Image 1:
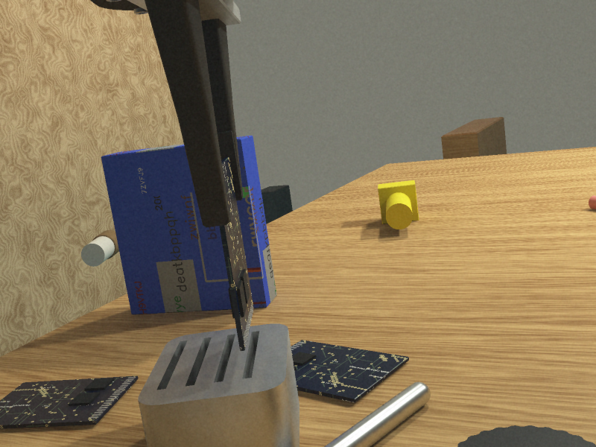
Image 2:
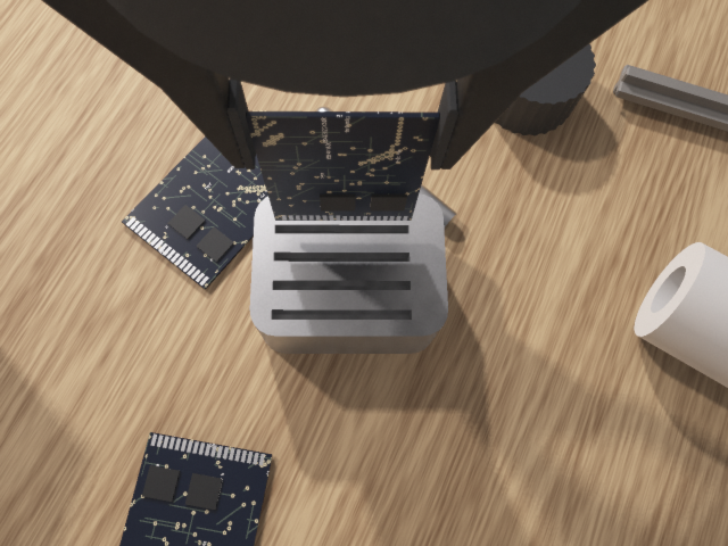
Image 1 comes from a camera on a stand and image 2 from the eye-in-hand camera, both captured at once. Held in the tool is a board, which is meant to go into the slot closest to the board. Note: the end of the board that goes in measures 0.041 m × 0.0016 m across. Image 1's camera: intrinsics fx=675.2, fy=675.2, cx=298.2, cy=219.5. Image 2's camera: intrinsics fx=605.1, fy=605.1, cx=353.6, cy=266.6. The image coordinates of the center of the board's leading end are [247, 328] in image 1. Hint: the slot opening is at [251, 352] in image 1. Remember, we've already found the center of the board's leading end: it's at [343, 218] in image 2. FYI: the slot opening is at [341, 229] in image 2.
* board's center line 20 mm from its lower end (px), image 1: [238, 272]
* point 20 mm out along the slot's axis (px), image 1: [242, 298]
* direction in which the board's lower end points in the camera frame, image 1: [0.14, 0.97, 0.18]
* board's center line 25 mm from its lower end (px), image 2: [343, 182]
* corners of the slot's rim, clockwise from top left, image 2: [274, 224], [408, 225], [409, 233], [274, 233]
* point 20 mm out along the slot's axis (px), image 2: [341, 203]
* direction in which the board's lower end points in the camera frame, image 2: [-0.02, 0.30, 0.95]
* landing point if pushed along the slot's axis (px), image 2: [343, 229]
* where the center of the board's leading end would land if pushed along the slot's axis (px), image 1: [251, 353]

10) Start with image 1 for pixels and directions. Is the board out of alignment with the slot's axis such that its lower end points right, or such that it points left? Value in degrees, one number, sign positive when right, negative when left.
0
